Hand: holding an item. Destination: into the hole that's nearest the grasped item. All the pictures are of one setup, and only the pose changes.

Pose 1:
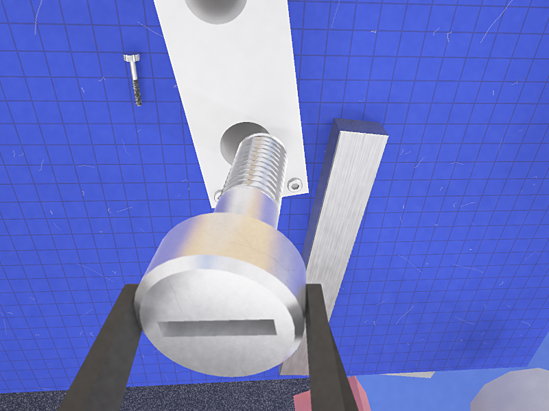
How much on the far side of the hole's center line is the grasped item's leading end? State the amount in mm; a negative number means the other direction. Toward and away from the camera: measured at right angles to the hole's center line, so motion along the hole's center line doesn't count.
+1
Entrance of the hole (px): (246, 146)
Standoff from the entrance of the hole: 7 mm

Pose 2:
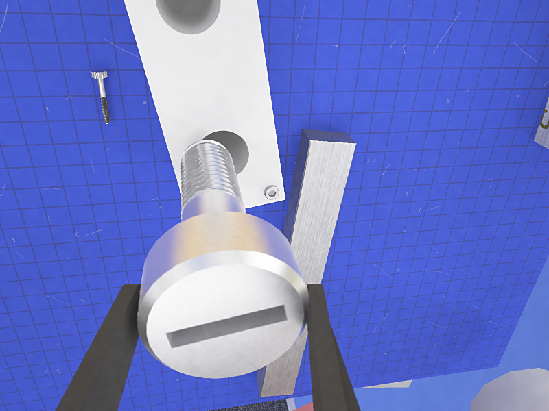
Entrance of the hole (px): (222, 155)
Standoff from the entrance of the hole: 5 mm

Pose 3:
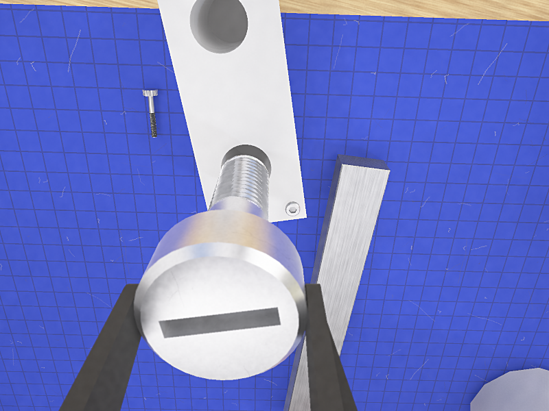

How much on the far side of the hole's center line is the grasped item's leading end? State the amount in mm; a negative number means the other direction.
0
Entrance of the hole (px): (246, 168)
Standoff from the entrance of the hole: 10 mm

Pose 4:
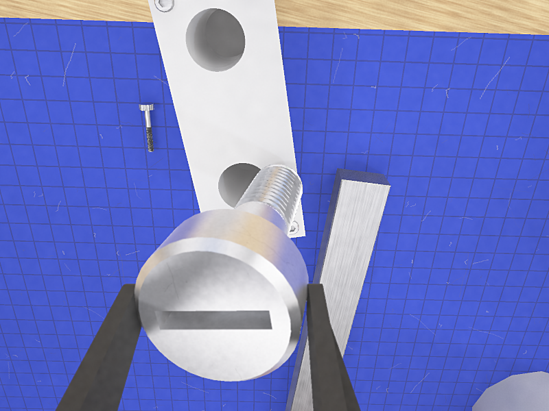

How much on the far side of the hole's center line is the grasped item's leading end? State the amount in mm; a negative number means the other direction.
-3
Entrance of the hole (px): (243, 187)
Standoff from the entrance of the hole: 5 mm

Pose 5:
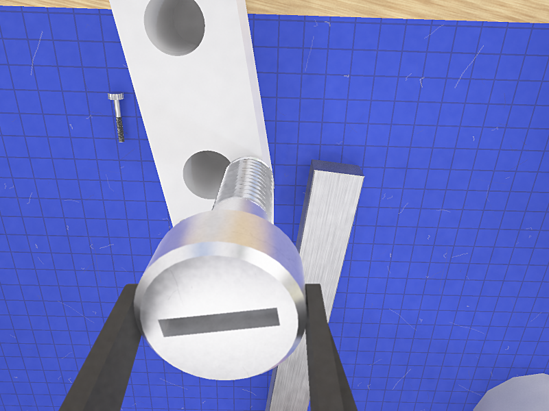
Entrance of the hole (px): (209, 175)
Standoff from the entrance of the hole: 3 mm
